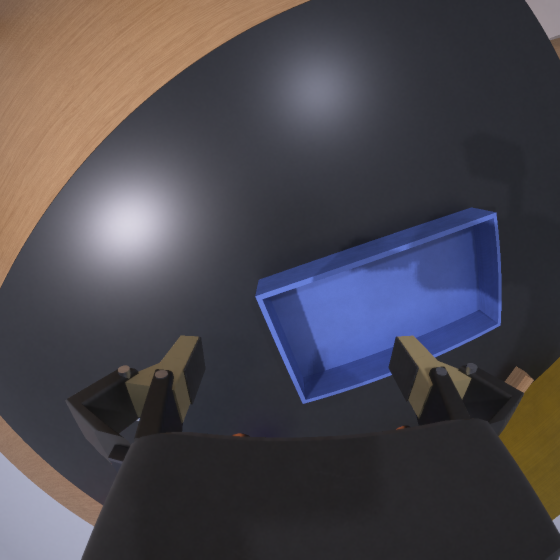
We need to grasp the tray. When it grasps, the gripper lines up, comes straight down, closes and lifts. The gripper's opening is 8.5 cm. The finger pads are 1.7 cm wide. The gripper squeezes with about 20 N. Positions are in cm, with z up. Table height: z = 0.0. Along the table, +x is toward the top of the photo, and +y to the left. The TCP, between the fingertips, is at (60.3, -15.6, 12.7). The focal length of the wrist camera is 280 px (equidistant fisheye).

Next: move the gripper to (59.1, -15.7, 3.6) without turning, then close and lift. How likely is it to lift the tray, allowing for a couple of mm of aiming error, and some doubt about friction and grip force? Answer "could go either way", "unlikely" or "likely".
could go either way

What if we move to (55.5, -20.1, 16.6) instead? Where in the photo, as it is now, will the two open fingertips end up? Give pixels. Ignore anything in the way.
(306, 489) and (470, 460)

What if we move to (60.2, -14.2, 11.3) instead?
(183, 337) and (356, 340)
